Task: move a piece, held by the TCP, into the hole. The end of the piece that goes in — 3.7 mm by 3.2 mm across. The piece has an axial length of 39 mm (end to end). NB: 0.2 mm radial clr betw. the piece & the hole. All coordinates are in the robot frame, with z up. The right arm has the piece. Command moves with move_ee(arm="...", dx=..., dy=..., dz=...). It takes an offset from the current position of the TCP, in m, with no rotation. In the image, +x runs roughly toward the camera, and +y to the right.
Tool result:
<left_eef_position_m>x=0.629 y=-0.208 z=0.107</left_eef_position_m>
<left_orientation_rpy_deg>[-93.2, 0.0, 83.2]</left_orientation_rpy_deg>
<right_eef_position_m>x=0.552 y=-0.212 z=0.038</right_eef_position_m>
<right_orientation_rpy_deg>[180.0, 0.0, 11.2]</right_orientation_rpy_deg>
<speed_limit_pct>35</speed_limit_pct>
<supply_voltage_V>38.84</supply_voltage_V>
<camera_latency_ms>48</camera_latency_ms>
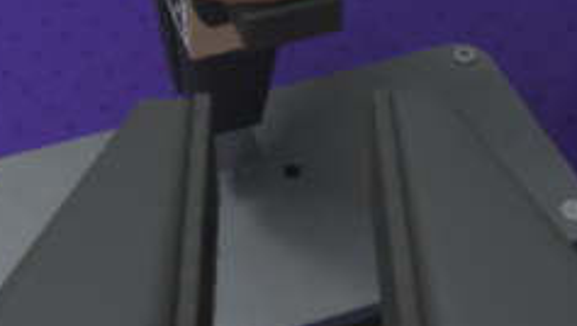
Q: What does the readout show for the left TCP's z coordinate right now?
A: 0.107 m
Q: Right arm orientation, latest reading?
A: [180.0, 0.0, 11.2]
